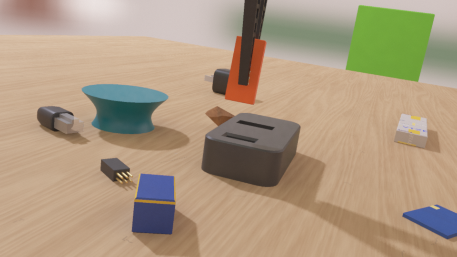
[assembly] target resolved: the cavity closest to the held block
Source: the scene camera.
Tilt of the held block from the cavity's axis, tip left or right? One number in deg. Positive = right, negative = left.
-2.7
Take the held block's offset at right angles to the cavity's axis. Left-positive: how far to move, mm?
-3 mm
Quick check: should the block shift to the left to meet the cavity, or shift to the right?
It should shift to the right.
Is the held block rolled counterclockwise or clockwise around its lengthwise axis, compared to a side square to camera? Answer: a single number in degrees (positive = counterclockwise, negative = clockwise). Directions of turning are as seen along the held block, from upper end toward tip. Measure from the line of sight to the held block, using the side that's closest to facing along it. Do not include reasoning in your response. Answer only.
-8.7
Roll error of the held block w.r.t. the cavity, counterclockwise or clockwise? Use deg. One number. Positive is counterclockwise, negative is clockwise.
5.6
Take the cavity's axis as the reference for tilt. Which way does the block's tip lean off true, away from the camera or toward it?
Toward
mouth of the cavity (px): (240, 137)
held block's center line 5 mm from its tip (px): (241, 93)
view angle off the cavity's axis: 74.5 degrees
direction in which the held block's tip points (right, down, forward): [-0.19, 0.98, 0.10]
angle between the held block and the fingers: 9.4 degrees
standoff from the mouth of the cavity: 2.0 cm
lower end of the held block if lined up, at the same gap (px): (245, 103)
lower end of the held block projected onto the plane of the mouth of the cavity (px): (234, 135)
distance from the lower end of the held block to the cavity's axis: 0.4 cm
